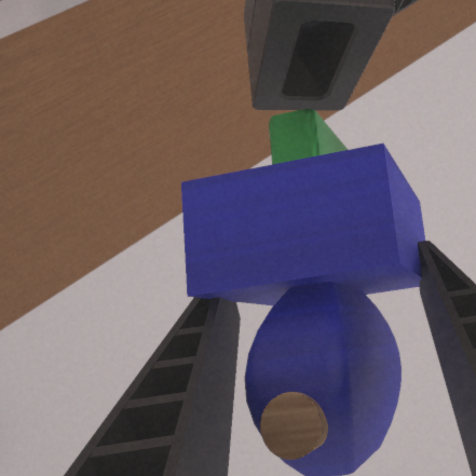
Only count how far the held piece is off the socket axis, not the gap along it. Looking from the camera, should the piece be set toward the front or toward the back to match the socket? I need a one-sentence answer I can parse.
It should be set toward the front.

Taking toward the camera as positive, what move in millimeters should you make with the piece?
6 mm

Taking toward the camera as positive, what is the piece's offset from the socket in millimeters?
-6 mm

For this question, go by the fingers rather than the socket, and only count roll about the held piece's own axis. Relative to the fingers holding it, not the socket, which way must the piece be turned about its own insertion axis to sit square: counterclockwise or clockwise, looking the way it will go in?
Clockwise

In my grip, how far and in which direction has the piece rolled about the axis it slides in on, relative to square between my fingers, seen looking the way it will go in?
15° counterclockwise

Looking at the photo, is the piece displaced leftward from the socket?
Yes

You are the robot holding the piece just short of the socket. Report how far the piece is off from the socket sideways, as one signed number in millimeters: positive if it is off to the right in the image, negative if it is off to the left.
-3 mm

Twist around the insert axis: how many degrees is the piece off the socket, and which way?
30°, counterclockwise

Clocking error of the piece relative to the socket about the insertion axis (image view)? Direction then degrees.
CCW 30 deg

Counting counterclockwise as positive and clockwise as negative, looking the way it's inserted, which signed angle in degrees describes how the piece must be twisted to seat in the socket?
-30°

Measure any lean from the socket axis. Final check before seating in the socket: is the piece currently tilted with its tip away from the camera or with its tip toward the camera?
It is tilted with its tip 2° toward the camera.

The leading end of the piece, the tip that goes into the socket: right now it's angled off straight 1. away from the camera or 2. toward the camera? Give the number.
2

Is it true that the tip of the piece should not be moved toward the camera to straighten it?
Yes
